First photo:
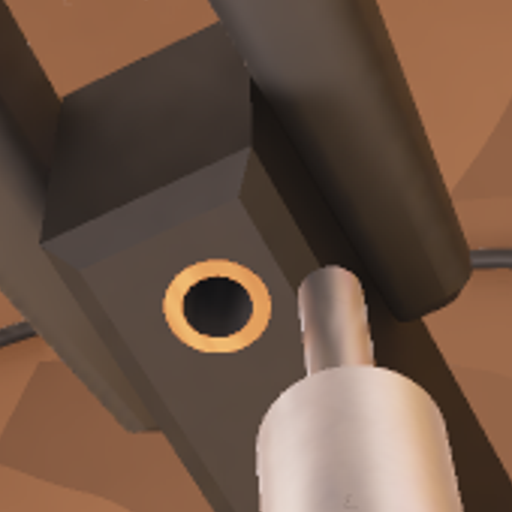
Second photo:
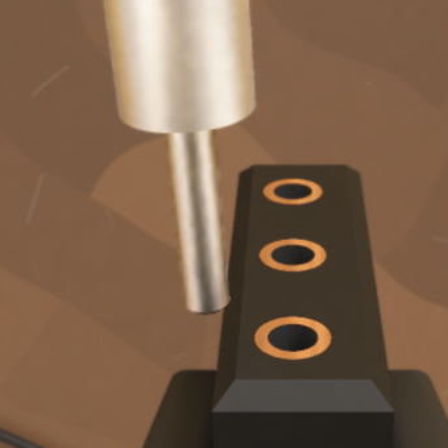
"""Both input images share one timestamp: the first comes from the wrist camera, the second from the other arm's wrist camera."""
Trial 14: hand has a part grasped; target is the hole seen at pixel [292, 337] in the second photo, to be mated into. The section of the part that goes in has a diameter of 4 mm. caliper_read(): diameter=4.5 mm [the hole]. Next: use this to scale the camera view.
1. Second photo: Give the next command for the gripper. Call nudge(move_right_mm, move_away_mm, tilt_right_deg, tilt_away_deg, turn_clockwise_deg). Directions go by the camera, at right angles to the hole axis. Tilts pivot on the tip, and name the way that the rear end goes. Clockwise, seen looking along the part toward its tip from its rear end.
nudge(7.4, -1.1, 2, 0, 0)
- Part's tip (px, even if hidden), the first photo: (329, 290)
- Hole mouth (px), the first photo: (217, 307)
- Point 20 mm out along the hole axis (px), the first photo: (214, 486)
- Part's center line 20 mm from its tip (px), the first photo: (355, 467)
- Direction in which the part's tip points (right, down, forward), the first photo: [-0.09, -0.56, 0.82]
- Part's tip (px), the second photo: (207, 306)
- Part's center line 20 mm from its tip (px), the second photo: (185, 82)
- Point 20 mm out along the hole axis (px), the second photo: (293, 121)
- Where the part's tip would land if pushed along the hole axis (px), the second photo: (208, 333)
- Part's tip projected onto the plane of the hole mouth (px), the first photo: (328, 268)

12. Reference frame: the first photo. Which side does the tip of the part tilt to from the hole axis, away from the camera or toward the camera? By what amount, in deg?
Away, 1 degree
